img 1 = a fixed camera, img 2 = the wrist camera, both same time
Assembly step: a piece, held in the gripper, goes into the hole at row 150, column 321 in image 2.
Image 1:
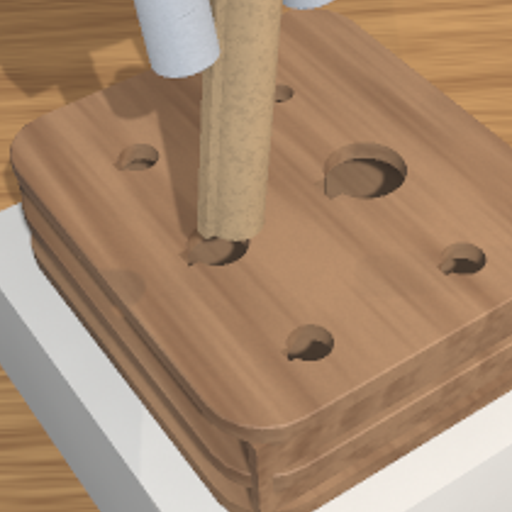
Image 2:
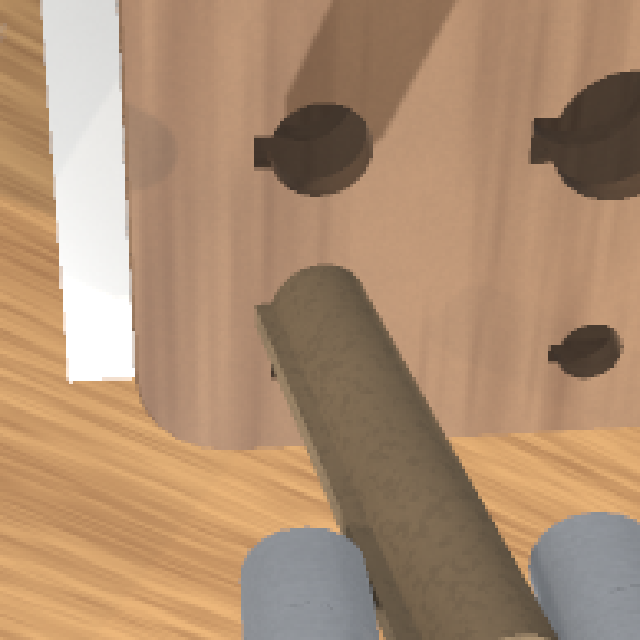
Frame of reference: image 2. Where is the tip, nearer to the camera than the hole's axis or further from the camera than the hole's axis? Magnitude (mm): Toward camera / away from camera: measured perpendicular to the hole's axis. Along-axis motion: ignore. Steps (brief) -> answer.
Image 2: tip at (318, 306), hole at (321, 150)
Image 1: tip at (234, 221), hole at (218, 242)
Let g be the gap along the axis, d the offset away from image 2's camera, and s the offset to the right in image 2
s ≈ -5.6 mm
In image 2 it looks 17.8 mm out along the axis: 0.48 g + 0.88 d + 0.03 s = 17.8
In image 1 it looks 4.0 mm out along the axis: 0.7 g - 0.51 d + 0.5 s = 4.0
Solving: g = 17.6 mm, d = 10.8 mm
Answer: 10.8 mm further

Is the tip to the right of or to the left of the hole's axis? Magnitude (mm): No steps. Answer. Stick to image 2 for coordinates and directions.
5.6 mm left

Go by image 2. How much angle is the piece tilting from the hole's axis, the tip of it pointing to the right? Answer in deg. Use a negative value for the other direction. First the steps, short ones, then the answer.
Tip at (318, 306)
50 mm back along its center line: (464, 603)
If it were straight, that would be at (397, 613)
The difference has a component of 67.0 px to the right
At about 11.15 px/mm, that's 67.0 / 11.15 = 6.0 mm
Its rear end leans asin(6.0 / 50) = 7° that way, so its tip points to the left
Answer: -7

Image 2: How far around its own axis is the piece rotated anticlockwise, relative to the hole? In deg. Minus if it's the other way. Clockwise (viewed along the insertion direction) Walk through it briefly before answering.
Across its tip, its midline runs from (262, 314) to (372, 297)
Matched to the hole, that would run from (262, 312) to (372, 299)
So it's rolled about 2° anticlockwise
Answer: +2

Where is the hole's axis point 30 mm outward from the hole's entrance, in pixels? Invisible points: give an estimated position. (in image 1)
(208, 135)

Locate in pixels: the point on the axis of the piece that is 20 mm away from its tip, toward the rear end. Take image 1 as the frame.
(239, 139)

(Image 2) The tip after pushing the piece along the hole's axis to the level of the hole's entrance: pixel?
(299, 231)

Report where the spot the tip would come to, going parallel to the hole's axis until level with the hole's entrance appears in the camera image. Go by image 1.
(238, 281)

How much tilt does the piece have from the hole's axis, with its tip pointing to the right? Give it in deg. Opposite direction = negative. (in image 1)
-6

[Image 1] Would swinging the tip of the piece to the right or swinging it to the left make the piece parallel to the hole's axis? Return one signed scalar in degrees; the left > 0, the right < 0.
-6

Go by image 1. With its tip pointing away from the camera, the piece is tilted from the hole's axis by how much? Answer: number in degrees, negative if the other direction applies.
-4
